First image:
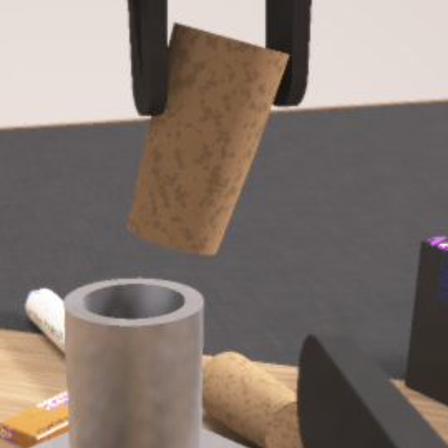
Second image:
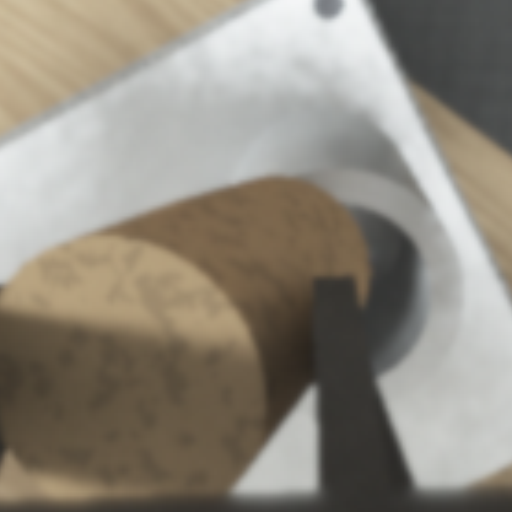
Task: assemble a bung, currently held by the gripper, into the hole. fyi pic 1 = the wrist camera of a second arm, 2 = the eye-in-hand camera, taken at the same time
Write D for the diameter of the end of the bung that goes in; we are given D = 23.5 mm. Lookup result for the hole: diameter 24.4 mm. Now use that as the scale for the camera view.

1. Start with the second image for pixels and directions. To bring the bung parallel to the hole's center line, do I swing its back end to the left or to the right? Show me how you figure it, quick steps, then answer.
Tip at (280, 266)
30 mm back along its center line: (181, 340)
If it were straight, that would be at (277, 344)
The difference has a component of 96.8 px to the left
At about 11.08 px/mm, that's 96.8 / 11.08 = 8.7 mm
Its back end leans asin(8.7 / 30) = 17° that way, so its tip points to the right
Final answer: right
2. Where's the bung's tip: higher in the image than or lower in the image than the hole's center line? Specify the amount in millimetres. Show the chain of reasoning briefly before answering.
Tip at (280, 266), hole at (336, 297)
Gap along the axis ≈ 16.5 mm
Pushed straight in, it lands at (282, 236)
Its miss has a component of 61.8 px toward the top of the picture
Scale that way ≈ 7.68 px/mm
Offset = 61.8 / 7.68 = 8.0 mm
Final answer: higher, 8.0 mm
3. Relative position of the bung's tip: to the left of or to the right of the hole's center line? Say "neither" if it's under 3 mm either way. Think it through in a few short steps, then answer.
Tip at (280, 266), hole at (336, 297)
Gap along the axis ≈ 16.5 mm
Pushed straight in, it lands at (282, 236)
Its miss has a component of 54.2 px to the left
Scale that way ≈ 7.88 px/mm
Offset = 54.2 / 7.88 = 6.9 mm
Final answer: left
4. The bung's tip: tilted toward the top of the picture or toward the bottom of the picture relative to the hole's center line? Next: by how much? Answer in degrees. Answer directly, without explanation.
0 degrees
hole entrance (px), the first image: (133, 300)
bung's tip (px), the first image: (172, 238)
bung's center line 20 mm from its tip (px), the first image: (198, 149)
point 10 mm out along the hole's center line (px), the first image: (132, 259)
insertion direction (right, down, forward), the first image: [0.03, 0.90, 0.44]
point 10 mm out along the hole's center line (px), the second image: (339, 318)
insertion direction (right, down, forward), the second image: [-0.04, -0.31, 0.95]
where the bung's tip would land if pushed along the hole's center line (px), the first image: (171, 308)
